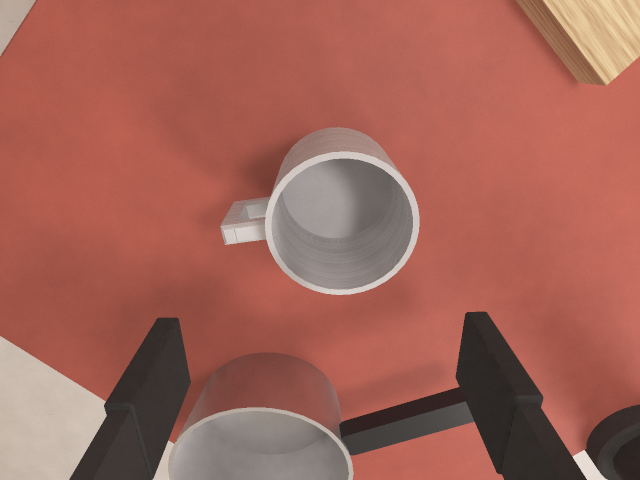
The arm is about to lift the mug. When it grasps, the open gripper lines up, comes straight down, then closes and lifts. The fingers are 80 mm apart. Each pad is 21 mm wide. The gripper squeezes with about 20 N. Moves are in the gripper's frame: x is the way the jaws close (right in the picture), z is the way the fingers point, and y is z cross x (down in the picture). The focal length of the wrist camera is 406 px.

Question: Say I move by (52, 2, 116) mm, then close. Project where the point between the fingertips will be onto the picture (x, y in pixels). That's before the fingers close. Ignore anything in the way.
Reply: (412, 212)

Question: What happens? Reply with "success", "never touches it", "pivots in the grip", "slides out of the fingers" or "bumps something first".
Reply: success
